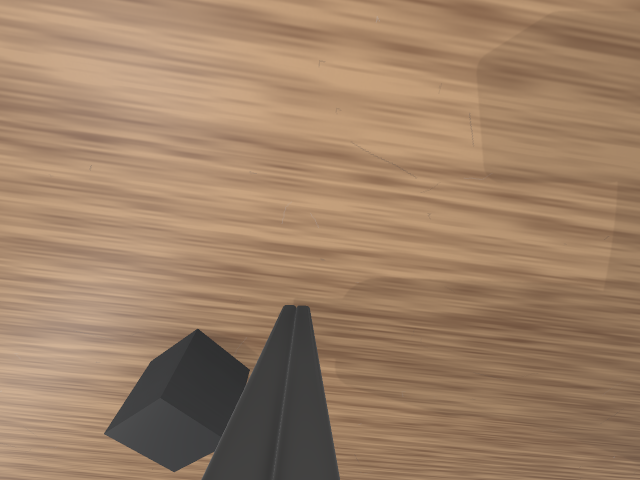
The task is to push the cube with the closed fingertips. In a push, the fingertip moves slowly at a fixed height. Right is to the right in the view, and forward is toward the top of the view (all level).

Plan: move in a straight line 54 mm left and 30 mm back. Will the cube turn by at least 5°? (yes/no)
yes

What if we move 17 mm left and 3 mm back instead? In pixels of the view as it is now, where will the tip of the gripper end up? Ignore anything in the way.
(255, 315)

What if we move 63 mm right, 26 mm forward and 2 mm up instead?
(463, 259)
